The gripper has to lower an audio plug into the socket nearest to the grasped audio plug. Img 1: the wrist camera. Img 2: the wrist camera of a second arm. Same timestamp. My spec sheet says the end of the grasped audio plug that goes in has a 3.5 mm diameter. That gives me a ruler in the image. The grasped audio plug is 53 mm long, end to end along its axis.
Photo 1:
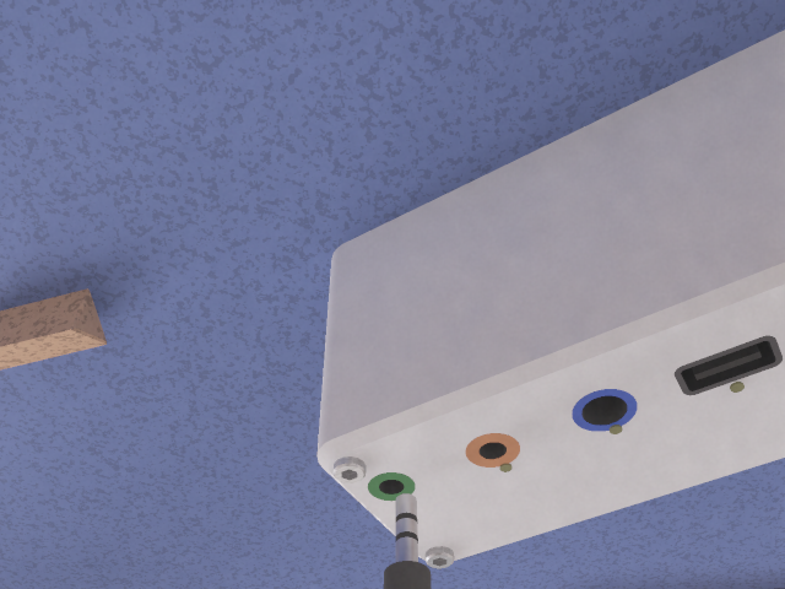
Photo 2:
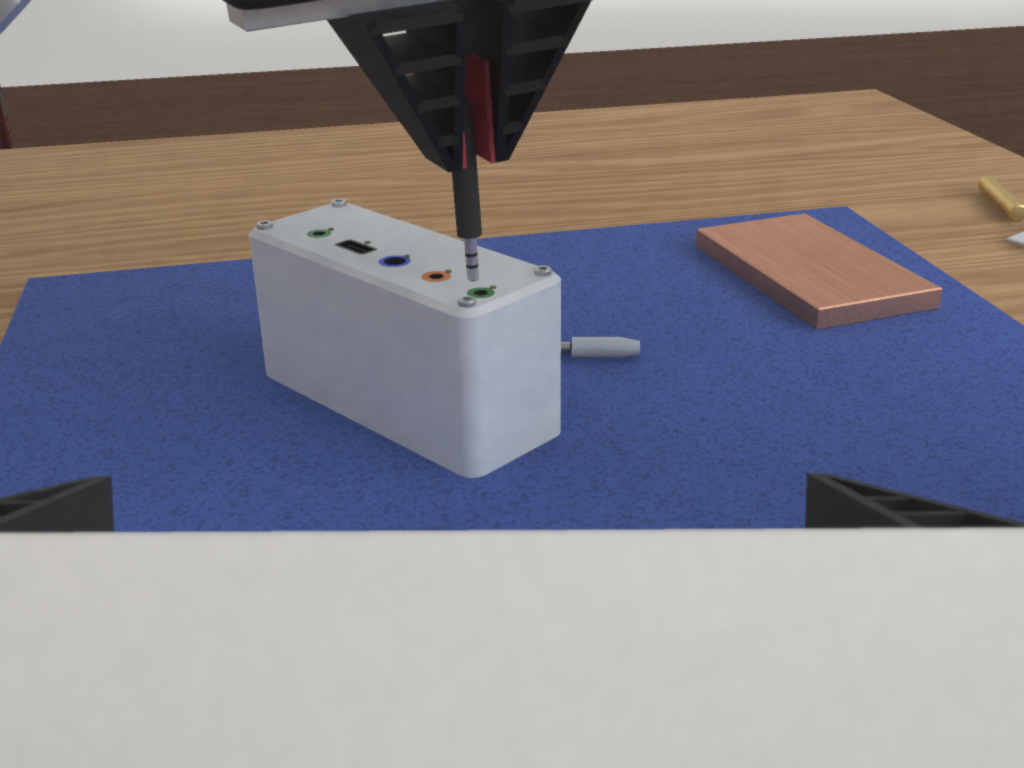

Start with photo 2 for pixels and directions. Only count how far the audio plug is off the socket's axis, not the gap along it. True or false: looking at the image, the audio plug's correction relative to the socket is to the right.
True

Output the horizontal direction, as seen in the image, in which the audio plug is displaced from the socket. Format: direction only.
left

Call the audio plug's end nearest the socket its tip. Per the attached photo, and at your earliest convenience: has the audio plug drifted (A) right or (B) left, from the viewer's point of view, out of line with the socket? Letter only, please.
B

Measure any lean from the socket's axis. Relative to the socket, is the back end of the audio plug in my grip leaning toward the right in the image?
No

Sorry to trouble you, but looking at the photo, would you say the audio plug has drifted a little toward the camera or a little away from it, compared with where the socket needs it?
away

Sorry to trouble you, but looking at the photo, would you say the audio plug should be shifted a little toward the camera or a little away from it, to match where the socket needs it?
toward

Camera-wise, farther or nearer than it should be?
Farther
